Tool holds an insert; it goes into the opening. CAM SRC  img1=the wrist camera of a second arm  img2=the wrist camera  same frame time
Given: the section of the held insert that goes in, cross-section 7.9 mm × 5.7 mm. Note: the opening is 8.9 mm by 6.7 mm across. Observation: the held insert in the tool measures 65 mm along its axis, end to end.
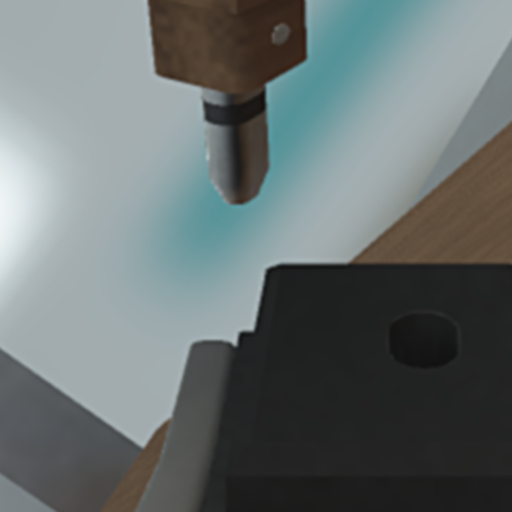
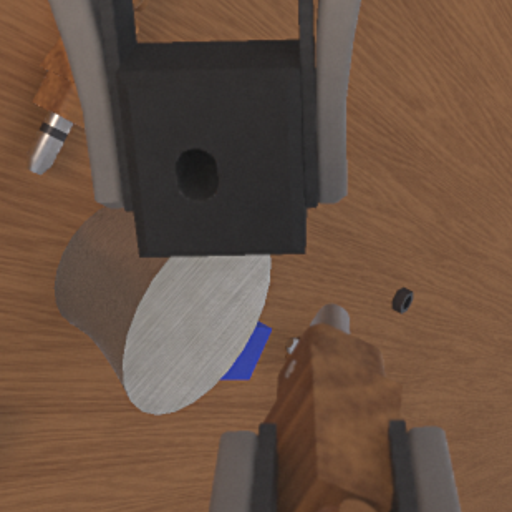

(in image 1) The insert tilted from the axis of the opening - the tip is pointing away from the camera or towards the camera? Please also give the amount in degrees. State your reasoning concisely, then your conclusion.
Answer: If it were straight, the insert would be seen about 61° from end-on
It's seen about 61° from end-on
Its rear end leans 61 - 61 = 0°
Answer: 0 degrees
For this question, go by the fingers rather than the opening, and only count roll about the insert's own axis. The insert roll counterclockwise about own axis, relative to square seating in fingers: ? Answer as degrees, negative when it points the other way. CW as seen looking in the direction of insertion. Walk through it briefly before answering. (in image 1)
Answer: Across its tip, its midline runs from [230, 192] to [252, 199]
Square in the fingers, that would run from [227, 195] to [255, 195]
So it's rolled about 29° clockwise
Answer: -29
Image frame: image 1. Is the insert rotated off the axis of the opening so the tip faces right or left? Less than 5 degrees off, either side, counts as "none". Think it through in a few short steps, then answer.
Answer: Tip at [241, 195]
20 mm back along its center line: [230, 34]
If it were straight, that would be at [230, 34]
The difference has a component of 0.0 px right
At about 9.27 px/mm, that's 0.0 / 9.27 = 0.0 mm
Its rear end leans asin(0.0 / 20) = 0° that way
Answer: none
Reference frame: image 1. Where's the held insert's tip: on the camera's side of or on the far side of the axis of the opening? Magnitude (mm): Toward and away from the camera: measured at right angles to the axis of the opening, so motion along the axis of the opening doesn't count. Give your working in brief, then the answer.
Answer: Image 1: tip at [241, 195], opening at [423, 337]
Image 2: tip at [329, 314], opening at [197, 175]
Let g be the gap along the axis, d the offset away from image 1's camera, and s the offset to the right in image 1
s ≈ -18.7 mm
In image 1 it looks 15.9 mm out along the axis: 0.81 g + 0.59 d + 0.06 s = 15.9
In image 2 it looks 15.2 mm out along the axis: 0.39 g + 0.83 d + 0.41 s = 15.2
Solving: g = 1.4 mm, d = 26.9 mm
Answer: Far side, 26.9 mm
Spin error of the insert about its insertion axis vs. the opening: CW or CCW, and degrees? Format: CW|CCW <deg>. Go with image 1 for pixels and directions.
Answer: CW 29
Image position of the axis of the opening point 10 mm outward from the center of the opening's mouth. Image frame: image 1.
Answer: [424, 249]
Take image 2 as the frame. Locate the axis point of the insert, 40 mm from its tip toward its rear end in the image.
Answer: [332, 470]
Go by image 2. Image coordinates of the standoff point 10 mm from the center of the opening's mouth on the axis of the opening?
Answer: [188, 200]
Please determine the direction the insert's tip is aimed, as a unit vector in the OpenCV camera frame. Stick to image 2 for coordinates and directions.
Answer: [-0.01, -0.44, 0.90]
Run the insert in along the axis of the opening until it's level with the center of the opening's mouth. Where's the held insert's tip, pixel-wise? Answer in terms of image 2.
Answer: [328, 309]
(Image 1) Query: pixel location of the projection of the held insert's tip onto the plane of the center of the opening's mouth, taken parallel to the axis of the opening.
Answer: [242, 208]
